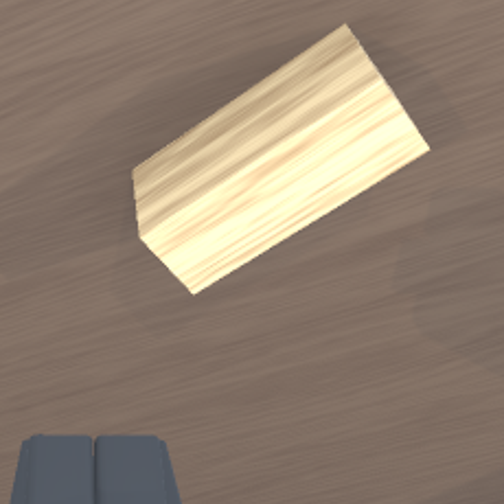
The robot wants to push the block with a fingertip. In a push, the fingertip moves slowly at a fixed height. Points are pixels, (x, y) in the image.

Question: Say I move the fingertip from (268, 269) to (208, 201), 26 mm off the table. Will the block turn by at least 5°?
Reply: Yes.
